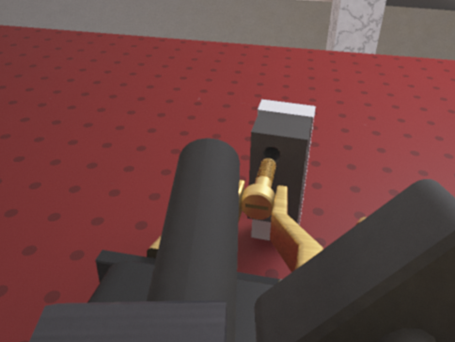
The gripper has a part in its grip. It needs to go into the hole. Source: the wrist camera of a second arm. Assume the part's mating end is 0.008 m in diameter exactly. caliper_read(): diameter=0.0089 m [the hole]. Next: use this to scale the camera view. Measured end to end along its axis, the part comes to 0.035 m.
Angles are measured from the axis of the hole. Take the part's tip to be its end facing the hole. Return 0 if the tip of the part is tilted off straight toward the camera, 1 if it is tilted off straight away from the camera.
1
